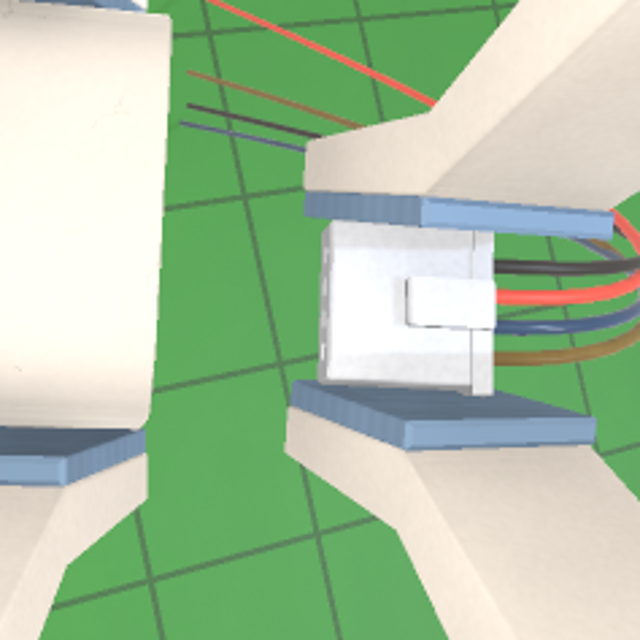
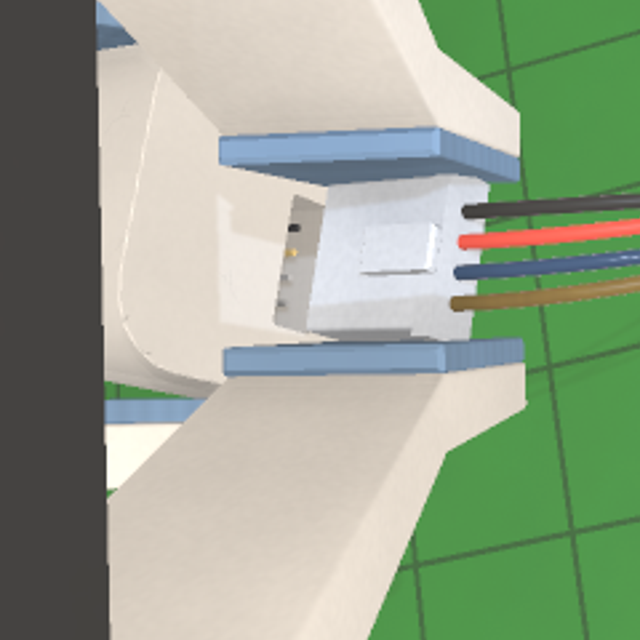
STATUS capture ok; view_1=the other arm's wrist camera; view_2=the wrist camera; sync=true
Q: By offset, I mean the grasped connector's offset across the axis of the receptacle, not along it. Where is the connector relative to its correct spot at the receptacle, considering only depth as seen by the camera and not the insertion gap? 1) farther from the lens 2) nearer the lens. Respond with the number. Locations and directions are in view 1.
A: 2

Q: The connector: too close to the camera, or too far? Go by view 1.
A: Too close

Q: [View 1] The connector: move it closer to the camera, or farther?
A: Farther

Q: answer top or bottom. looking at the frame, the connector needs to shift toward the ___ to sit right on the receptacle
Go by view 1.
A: top
